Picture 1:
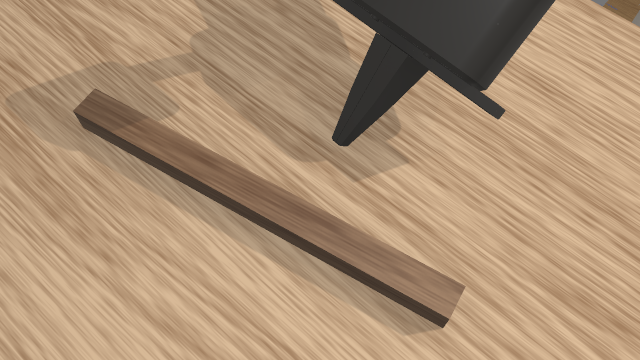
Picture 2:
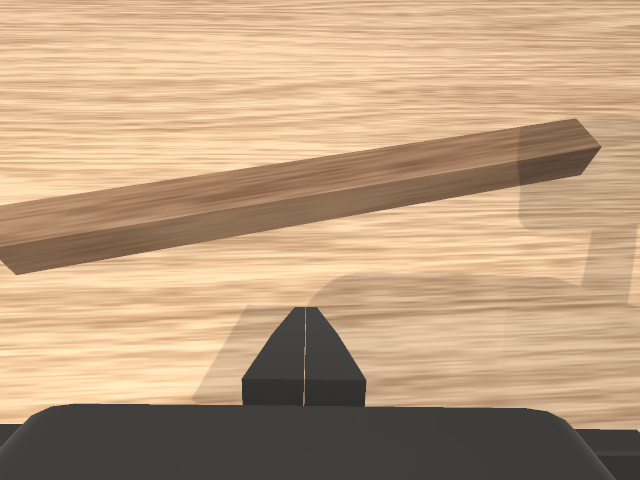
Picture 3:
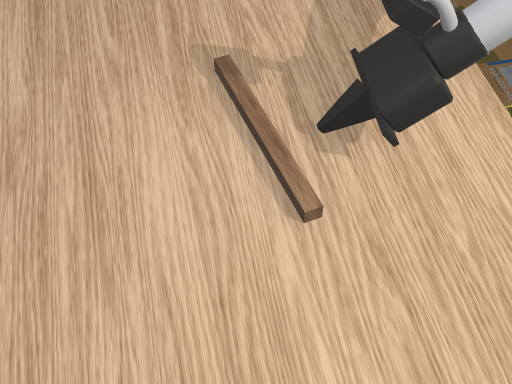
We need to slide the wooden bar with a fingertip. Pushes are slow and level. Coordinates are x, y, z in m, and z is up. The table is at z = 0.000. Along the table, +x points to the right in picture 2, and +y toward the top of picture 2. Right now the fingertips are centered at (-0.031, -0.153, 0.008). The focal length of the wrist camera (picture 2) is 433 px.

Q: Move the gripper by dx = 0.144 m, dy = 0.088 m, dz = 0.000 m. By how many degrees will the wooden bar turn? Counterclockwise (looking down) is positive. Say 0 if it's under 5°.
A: 0

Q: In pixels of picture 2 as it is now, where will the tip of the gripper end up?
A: (637, 140)
